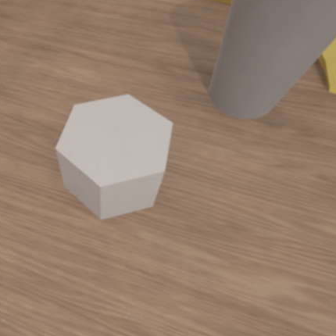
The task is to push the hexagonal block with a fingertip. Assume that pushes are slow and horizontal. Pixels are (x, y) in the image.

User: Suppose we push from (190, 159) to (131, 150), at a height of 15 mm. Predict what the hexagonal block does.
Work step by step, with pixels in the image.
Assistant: In the image, it goes mostly left.
The center of mass is at (114, 157). Projected to the push's height, it's at (114, 163).
The push's line passes above the center of mass.
Pushing left, above the center of mass, turns it counterclockwise.
Answer: It slides, and turns counterclockwise by about 30° (seen from above).
